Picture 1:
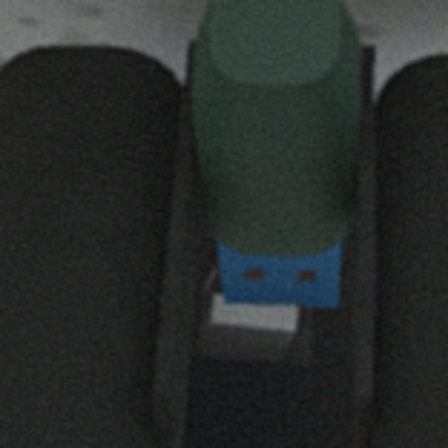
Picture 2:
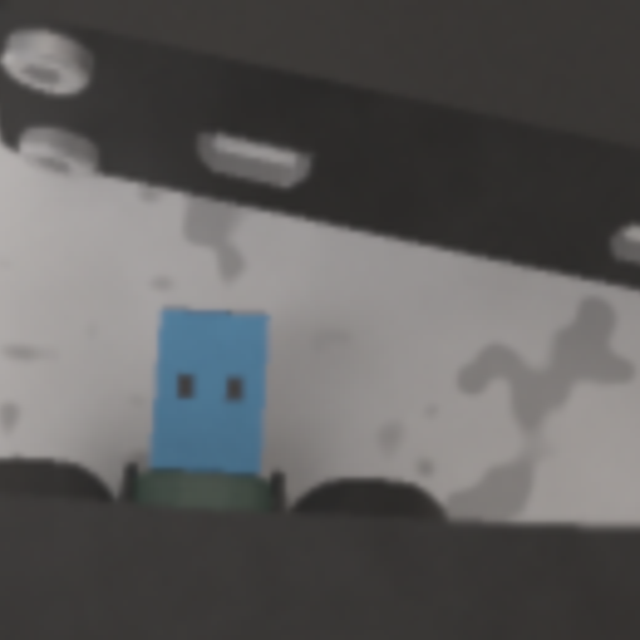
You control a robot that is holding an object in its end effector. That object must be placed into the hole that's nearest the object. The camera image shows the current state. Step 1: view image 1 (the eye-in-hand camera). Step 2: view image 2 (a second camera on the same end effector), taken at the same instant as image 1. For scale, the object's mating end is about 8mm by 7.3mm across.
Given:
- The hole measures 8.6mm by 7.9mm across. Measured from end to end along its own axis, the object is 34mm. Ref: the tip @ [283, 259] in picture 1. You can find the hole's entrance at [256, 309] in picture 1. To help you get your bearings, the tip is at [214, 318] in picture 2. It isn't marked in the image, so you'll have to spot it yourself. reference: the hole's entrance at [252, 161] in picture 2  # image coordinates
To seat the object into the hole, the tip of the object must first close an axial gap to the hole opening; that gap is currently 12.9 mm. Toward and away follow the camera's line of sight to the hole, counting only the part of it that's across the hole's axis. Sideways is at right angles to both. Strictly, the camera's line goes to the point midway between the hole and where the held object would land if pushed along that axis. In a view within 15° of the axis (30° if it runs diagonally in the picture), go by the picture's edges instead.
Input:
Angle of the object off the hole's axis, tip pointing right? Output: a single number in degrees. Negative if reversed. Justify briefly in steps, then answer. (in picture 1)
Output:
Tip at [283, 259]
30 mm back along its center line: [276, 54]
If it were straight, that would be at [355, 102]
The difference has a component of 91.9 px left
At about 17.01 px/mm, that's 91.9 / 17.01 = 5.4 mm
Its back end leans asin(5.4 / 30) = 10° that way, so its tip points right
So: 10
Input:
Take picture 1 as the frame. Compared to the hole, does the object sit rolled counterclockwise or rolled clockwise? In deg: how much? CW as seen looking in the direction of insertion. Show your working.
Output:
Across its tip, its midline runs from [226, 258] to [339, 260]
Matched to the hole, that would run from [226, 256] to [339, 261]
So it's rolled about 1° counterclockwise
So: Counterclockwise, 1°
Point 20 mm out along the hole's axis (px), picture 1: [295, 224]
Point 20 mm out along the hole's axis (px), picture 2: [196, 409]
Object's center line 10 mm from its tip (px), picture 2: [206, 450]
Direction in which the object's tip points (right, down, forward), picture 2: [0.07, -0.94, 0.32]
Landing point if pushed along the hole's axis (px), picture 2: [250, 160]
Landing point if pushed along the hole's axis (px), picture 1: [258, 311]
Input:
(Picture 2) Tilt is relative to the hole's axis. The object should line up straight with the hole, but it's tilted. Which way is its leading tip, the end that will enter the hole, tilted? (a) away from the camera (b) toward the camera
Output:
b
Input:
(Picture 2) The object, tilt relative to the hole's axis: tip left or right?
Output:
Left
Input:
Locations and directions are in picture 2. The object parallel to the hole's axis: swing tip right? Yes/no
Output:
Yes
